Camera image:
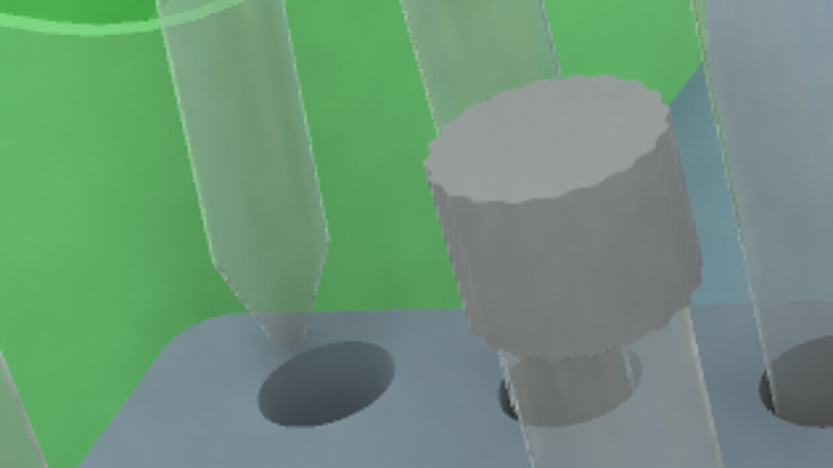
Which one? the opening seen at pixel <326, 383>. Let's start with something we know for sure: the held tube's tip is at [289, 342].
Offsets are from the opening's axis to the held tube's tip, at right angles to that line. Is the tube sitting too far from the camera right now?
Yes
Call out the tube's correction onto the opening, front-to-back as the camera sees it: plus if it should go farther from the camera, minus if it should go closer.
-9.4 mm
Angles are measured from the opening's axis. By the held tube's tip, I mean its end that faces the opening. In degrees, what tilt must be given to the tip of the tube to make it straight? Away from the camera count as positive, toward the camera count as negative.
+4.7°
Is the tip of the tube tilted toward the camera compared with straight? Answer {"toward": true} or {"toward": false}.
{"toward": true}
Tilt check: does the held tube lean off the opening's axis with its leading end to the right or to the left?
Left
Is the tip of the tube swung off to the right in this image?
No.
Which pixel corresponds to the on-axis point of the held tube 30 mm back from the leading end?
[236, 78]
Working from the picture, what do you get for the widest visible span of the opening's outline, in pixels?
143 px
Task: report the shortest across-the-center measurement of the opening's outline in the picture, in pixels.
76 px
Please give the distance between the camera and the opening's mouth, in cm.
21.9 cm
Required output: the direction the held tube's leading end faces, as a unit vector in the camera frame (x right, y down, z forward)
[0.13, 0.93, 0.35]
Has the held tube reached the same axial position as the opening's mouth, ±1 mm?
Yes
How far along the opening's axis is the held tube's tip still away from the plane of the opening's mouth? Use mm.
0.3 mm
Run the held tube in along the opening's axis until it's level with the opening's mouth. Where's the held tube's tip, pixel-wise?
[290, 344]
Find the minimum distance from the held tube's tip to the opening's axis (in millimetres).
9.6 mm
